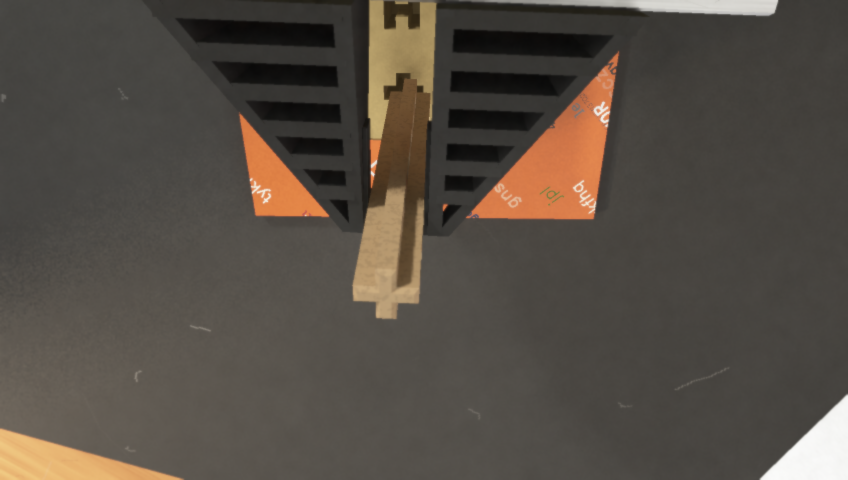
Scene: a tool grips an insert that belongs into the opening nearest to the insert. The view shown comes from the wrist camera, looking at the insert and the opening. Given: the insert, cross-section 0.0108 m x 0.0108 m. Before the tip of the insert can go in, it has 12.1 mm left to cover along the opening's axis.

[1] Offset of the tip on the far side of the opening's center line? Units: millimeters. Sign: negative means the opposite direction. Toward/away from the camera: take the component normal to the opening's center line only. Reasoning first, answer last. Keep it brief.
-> Tip at (410,96), opening at (403,92)
Gap along the axis ≈ 12.1 mm
Pushed straight in, it lands at (412,85)
Its miss has a component of 9.6 px toward the camera
Scale that way ≈ 3.4 px/mm
Offset = 9.6 / 3.4 = 2.8 mm
=> -2.8
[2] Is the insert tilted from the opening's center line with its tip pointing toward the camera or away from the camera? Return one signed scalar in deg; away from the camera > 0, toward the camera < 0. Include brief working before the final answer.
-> If it were straight, the insert would be seen about 16° from end-on
It's seen about 23° from end-on
Its back end leans 23 - 16 = 7° away from the camera, so its tip points toward the camera
=> -7
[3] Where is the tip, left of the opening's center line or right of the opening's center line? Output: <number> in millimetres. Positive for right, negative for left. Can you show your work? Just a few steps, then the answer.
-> Tip at (410,96), opening at (403,92)
Gap along the axis ≈ 12.1 mm
Pushed straight in, it lands at (412,85)
Its miss has a component of 7.6 px right
Scale that way ≈ 3.44 px/mm
Offset = 7.6 / 3.44 = 2.2 mm
=> 2.2
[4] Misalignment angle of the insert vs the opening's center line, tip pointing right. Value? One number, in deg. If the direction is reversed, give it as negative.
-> -1
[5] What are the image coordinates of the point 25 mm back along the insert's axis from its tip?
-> (405,138)
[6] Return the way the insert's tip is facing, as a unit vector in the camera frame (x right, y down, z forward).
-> [0.03, -0.59, 0.80]
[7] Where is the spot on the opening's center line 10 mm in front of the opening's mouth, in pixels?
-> (401,102)
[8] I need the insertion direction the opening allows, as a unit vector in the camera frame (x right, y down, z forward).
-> [0.03, -0.49, 0.87]
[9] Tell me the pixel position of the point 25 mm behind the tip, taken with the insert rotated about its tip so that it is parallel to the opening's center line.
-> (405,127)
